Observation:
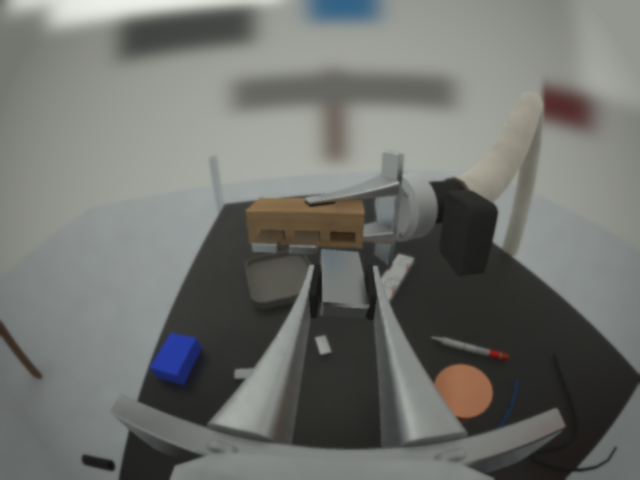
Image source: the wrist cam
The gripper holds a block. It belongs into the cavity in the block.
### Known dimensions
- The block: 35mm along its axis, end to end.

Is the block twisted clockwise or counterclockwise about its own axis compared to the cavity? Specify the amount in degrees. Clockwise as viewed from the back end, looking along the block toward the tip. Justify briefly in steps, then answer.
Across its tip, its midline runs from (322, 254) to (355, 257)
Matched to the cavity, that would run from (322, 255) to (356, 255)
So it's rolled about 6° clockwise
Answer: 6° clockwise
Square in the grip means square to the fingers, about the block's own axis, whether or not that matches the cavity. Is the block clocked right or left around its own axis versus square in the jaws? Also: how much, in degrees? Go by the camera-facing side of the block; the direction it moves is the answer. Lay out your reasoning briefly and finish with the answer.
Across its tip, its midline runs from (322, 254) to (355, 257)
Square in the fingers, that would run from (322, 256) to (356, 255)
So it's rolled about 8° right
Answer: 8° right
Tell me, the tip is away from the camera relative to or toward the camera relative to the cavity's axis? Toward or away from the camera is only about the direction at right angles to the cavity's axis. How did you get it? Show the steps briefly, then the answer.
Tip at (339, 255), cavity at (343, 237)
Gap along the axis ≈ 55.2 mm
Pushed straight in, it lands at (341, 213)
Its miss has a component of 23.6 px toward the camera
Scale that way ≈ 1.42 px/mm
Offset = 23.6 / 1.42 = 16.6 mm
Answer: Toward
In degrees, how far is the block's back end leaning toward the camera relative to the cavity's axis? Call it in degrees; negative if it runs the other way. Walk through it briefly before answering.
If it were straight, the block would be seen about 29° from end-on
It's seen about 32° from end-on
Its back end leans 32 - 29 = 3° away from the camera, so its tip points toward the camera
Answer: -3
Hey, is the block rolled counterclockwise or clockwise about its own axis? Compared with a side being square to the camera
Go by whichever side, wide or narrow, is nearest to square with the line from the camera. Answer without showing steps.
Clockwise
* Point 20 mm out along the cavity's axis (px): (342, 251)
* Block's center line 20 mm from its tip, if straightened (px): (337, 281)
